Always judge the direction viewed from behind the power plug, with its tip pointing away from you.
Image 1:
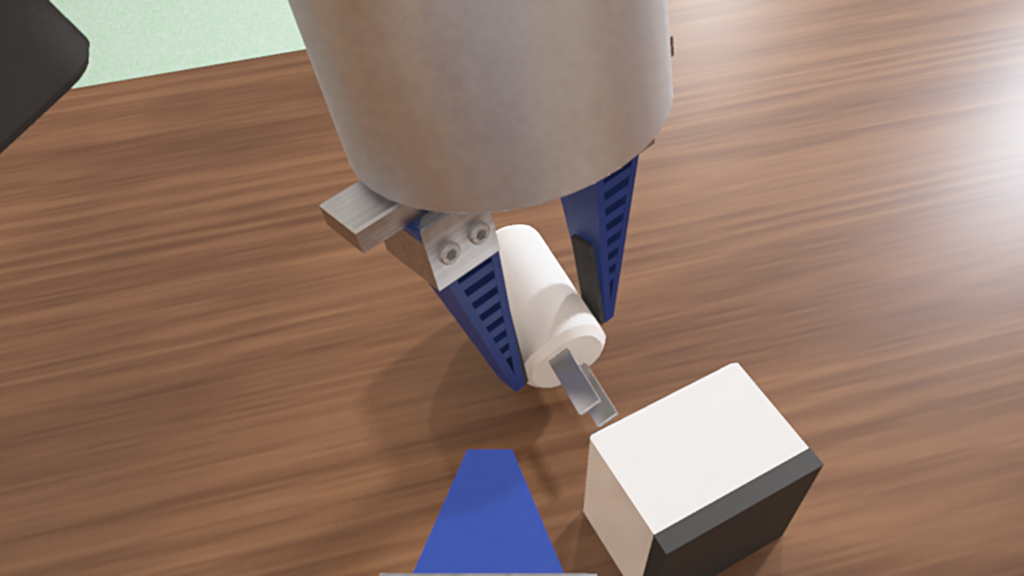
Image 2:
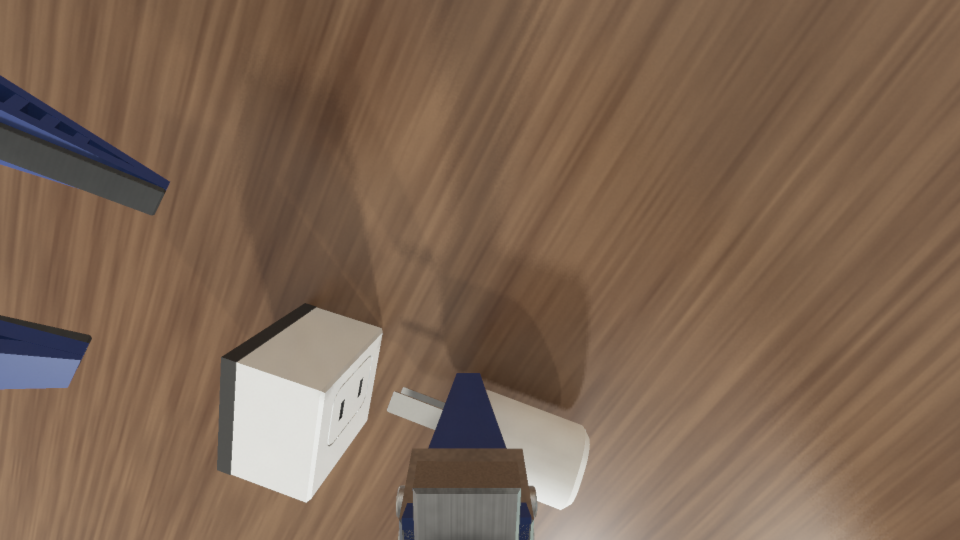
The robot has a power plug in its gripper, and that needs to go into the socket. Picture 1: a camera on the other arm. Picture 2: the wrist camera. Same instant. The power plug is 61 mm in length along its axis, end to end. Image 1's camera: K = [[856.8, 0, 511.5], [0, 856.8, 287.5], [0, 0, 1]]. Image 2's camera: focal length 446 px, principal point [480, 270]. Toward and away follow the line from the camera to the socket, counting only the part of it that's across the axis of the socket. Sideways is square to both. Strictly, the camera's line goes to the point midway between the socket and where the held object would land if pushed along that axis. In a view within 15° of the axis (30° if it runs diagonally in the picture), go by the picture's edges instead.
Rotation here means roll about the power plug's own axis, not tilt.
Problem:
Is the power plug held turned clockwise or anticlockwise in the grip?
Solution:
Clockwise

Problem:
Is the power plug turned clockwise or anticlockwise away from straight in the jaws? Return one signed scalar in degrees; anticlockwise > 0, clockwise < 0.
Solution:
-26.7

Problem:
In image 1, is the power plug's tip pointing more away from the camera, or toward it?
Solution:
Toward
